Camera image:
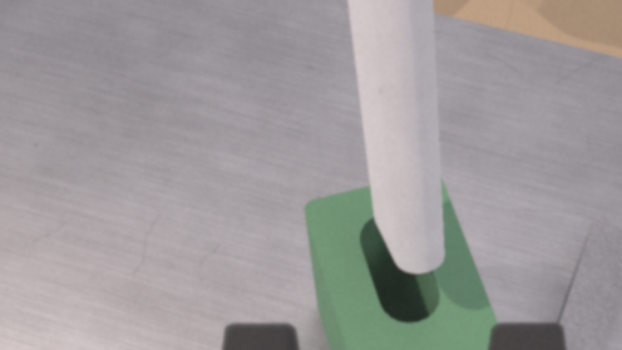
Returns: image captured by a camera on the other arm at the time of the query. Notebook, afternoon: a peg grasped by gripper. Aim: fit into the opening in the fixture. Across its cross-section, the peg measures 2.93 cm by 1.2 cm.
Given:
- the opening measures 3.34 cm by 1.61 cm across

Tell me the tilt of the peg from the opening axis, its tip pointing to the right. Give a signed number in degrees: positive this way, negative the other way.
7

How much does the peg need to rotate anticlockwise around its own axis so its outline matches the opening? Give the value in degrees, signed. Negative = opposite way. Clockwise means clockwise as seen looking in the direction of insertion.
-1

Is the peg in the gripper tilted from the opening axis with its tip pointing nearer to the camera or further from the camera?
Nearer

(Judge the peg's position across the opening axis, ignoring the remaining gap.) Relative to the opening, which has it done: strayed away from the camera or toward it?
away

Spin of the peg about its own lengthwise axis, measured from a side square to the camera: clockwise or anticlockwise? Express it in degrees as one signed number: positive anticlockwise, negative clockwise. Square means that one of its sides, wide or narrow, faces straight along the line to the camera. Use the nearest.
15
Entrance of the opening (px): (399, 266)
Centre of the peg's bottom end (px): (408, 235)
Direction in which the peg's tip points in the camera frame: [0.09, 0.69, 0.72]
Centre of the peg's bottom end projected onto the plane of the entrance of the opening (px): (405, 264)
